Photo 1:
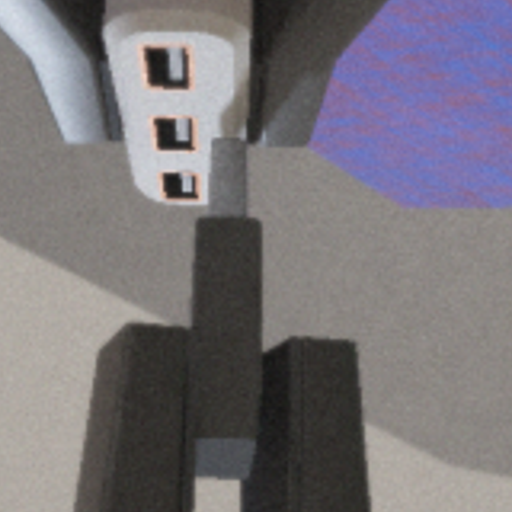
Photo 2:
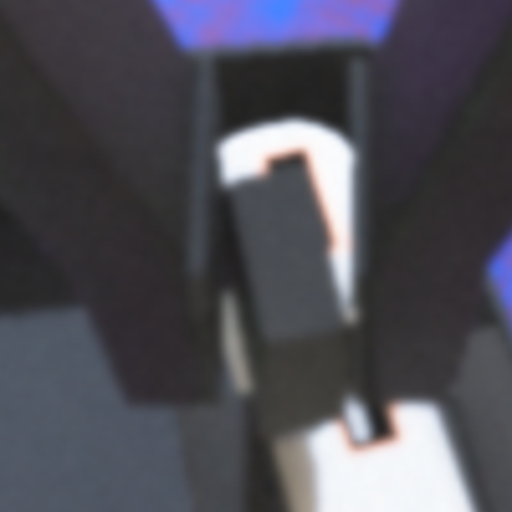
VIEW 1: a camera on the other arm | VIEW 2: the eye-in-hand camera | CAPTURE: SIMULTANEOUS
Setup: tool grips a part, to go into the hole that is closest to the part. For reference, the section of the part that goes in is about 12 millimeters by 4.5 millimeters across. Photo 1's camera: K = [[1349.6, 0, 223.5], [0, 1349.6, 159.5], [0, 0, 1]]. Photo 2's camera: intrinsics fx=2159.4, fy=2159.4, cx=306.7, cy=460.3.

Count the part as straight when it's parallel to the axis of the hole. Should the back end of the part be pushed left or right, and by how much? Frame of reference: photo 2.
Left, 2°
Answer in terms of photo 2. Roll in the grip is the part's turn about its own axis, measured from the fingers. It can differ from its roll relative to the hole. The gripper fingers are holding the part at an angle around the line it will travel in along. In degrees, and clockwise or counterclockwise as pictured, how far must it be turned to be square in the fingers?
13 degrees, clockwise
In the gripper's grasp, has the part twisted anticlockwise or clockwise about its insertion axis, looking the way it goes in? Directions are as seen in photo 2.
Anticlockwise
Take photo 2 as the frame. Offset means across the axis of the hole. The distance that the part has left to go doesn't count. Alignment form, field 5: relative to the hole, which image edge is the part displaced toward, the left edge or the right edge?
Left edge
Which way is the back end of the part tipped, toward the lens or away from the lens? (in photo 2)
Toward the lens
